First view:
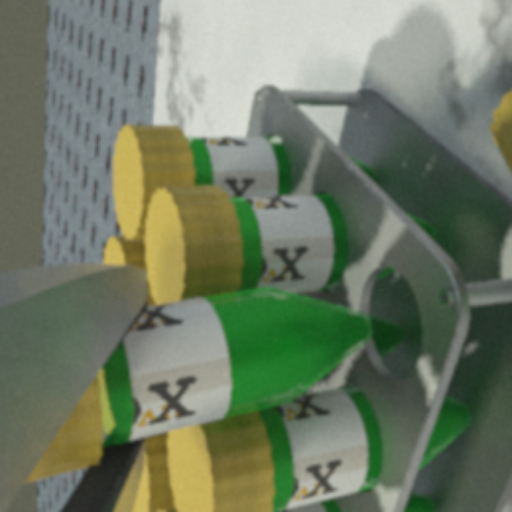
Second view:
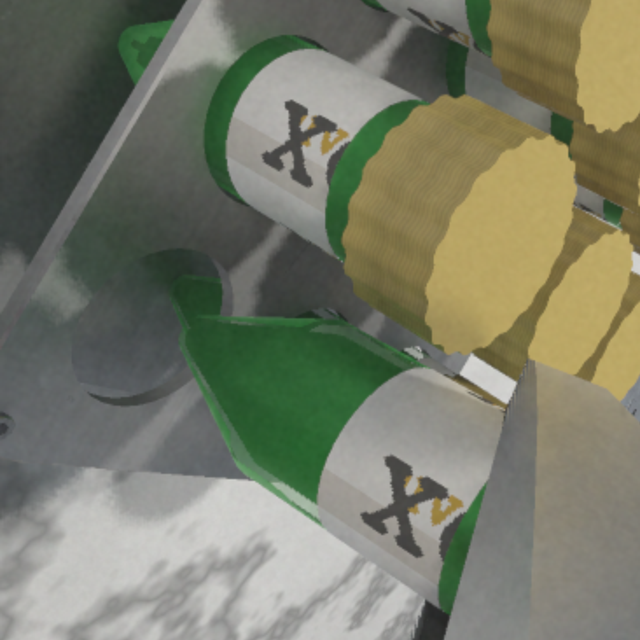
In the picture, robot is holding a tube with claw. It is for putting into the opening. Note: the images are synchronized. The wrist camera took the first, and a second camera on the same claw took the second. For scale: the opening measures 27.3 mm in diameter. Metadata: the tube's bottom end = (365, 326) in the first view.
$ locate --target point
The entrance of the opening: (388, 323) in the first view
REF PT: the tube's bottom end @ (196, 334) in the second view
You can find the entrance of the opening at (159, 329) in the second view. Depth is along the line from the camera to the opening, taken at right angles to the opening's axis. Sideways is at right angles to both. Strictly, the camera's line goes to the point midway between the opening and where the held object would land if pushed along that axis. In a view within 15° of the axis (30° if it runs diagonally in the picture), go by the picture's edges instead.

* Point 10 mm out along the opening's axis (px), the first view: (352, 328)
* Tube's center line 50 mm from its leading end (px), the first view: (160, 367)
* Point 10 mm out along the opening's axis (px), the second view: (201, 360)
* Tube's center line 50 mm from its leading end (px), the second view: (448, 490)
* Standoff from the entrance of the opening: 4.5 mm
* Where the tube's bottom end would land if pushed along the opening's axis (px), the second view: (177, 321)
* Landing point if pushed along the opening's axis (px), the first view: (381, 324)
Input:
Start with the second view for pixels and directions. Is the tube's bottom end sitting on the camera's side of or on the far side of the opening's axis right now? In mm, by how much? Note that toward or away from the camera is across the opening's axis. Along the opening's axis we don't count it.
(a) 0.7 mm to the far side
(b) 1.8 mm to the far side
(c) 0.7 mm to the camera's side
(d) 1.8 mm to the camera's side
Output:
b
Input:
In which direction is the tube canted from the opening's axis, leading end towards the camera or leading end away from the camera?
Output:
Away
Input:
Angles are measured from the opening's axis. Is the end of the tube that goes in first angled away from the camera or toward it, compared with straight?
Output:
away
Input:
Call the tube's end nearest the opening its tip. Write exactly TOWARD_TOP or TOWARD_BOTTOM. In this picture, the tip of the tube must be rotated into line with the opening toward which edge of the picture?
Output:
TOWARD_TOP
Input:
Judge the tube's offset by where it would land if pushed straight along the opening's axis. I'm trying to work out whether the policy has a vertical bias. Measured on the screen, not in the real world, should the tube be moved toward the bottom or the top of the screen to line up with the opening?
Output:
Bottom
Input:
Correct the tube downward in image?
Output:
Yes
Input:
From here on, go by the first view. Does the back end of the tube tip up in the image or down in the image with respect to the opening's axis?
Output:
Down
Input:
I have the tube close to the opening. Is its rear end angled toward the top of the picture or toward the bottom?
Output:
Bottom
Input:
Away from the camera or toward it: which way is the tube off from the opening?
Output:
away
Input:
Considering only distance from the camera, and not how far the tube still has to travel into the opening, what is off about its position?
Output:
It is too far from the camera
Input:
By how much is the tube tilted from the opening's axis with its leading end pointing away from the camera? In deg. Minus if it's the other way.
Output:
-1
